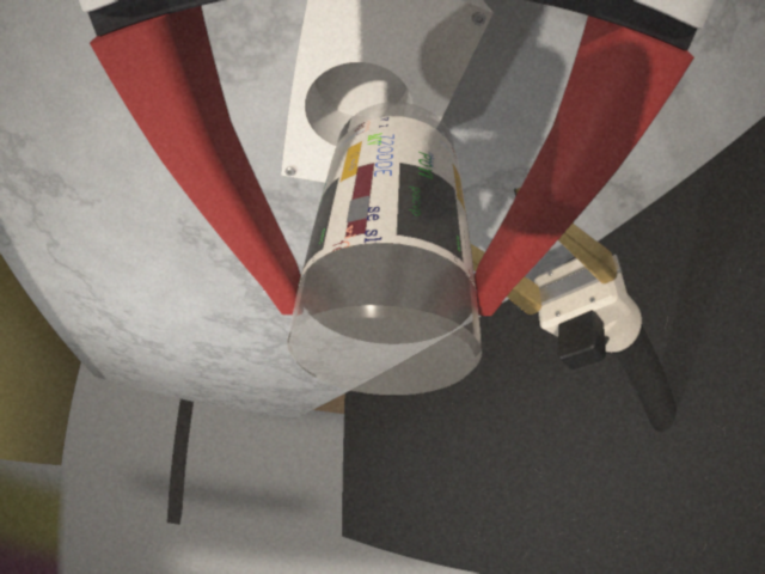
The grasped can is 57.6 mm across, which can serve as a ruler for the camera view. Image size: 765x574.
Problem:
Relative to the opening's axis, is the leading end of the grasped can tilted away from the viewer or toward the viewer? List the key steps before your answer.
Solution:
Leading end at (396, 152)
50 mm back along its center line: (391, 224)
If it were straight, that would be at (399, 232)
The difference has a component of 7.7 px toward the viewer
At about 1.63 px/mm, that's 7.7 / 1.63 = 4.7 mm
Its back end leans asin(4.7 / 50) = 5° that way, so its leading end points away from the viewer
Answer: Away
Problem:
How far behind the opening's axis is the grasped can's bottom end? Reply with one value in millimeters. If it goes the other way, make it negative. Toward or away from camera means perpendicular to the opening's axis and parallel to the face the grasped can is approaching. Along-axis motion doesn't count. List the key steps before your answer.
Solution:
Leading end at (396, 152), opening at (358, 109)
Gap along the axis ≈ 35.5 mm
Pushed straight in, it lands at (394, 113)
Its miss has a component of 3.6 px away from the viewer
Scale that way ≈ 1.49 px/mm
Offset = 3.6 / 1.49 = 2.4 mm
Answer: +2.4
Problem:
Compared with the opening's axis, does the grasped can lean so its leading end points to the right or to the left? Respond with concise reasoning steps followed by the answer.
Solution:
Leading end at (396, 152)
50 mm back along its center line: (391, 224)
If it were straight, that would be at (399, 232)
The difference has a component of 7.9 px to the left
At about 2.56 px/mm, that's 7.9 / 2.56 = 3.1 mm
Its back end leans asin(3.1 / 50) = 4° that way, so its leading end points to the right
Answer: Right
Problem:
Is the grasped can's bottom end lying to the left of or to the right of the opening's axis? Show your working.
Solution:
Leading end at (396, 152), opening at (358, 109)
Gap along the axis ≈ 35.5 mm
Pushed straight in, it lands at (394, 113)
Its miss has a component of 35.9 px to the right
Scale that way ≈ 1.83 px/mm
Offset = 35.9 / 1.83 = 19.6 mm
Answer: Right
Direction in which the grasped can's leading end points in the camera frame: [0.06, -0.81, 0.59]
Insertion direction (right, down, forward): [0.00, -0.86, 0.51]
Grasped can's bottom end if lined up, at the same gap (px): (355, 148)
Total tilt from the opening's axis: 6°
